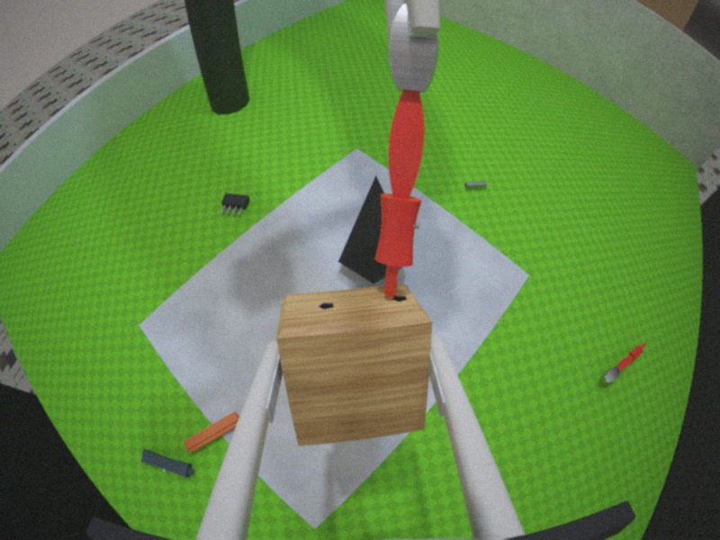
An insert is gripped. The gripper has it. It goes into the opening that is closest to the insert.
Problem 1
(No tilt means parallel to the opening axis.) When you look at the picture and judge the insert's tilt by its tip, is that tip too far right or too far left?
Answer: The tip is too far left.

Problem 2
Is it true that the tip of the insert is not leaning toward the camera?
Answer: Yes

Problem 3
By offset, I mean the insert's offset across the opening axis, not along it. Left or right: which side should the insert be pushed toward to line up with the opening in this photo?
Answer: right

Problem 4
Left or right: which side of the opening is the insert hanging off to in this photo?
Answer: left
